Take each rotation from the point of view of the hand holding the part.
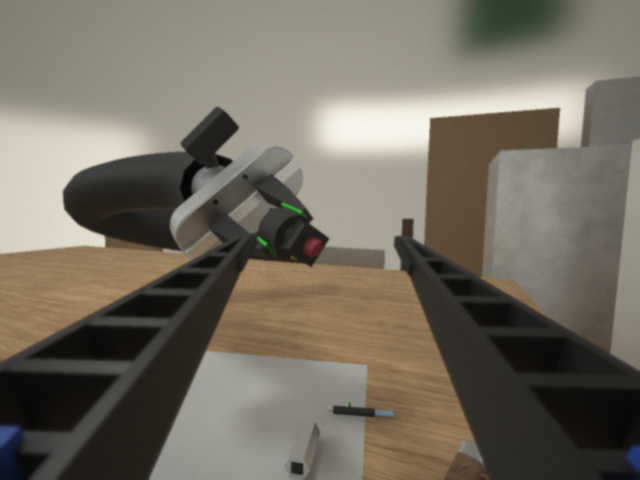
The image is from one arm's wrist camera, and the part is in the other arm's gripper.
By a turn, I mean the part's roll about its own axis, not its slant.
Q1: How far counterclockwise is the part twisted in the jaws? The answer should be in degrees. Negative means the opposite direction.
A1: -16
